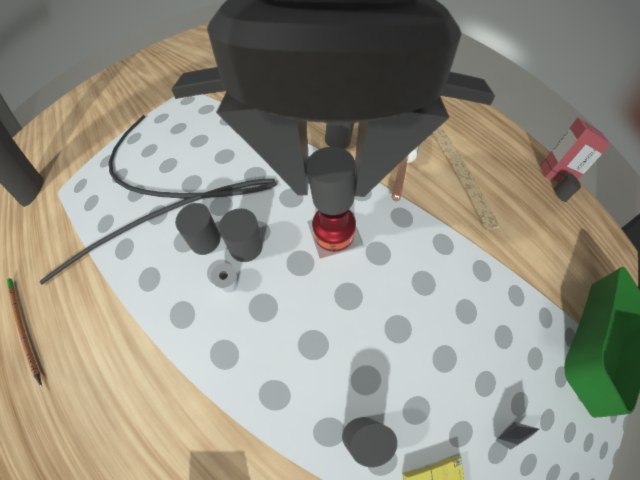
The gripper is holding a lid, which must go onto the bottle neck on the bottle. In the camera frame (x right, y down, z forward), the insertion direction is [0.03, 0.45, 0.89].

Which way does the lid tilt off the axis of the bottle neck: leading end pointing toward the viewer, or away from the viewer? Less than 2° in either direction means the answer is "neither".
neither
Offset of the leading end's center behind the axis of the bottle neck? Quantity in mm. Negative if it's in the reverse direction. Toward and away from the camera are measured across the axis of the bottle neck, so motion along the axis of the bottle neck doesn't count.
1
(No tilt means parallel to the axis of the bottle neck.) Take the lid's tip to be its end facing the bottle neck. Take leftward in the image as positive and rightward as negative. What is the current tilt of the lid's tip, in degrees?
-2.1°
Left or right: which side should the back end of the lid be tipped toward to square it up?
Right
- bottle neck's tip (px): (333, 206)
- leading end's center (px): (333, 197)
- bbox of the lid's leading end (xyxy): [312, 180, 354, 215]
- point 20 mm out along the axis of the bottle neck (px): (333, 187)
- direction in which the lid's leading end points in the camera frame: [0.07, 0.44, 0.89]
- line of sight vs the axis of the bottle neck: 33.5°
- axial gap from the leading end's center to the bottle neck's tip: 10 mm
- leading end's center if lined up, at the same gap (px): (333, 198)
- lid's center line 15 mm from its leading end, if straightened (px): (333, 181)
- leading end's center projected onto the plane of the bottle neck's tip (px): (333, 206)
